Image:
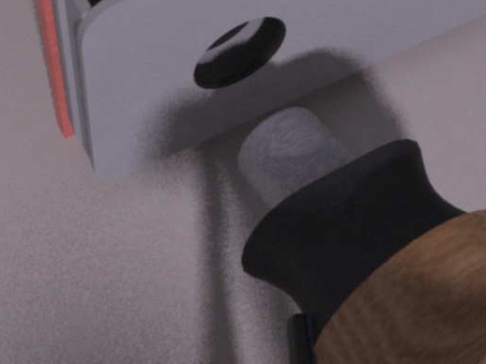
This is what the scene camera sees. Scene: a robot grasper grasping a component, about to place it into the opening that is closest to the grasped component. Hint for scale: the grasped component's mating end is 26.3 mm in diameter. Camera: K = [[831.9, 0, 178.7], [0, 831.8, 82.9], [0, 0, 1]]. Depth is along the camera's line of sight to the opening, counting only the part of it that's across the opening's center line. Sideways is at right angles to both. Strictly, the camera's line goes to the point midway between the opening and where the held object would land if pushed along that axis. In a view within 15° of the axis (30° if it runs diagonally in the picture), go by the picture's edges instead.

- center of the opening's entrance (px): [240, 54]
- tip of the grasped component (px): [274, 141]
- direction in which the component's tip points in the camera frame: [-0.50, -0.62, 0.60]
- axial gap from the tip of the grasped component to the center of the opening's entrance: 0.0297 m
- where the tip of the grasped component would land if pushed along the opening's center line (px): [223, 63]

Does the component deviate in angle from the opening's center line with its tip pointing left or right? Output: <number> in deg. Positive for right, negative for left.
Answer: -7

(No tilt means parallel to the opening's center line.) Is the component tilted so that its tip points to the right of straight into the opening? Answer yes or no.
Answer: no

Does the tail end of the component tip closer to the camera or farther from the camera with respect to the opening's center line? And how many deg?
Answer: closer, 9°
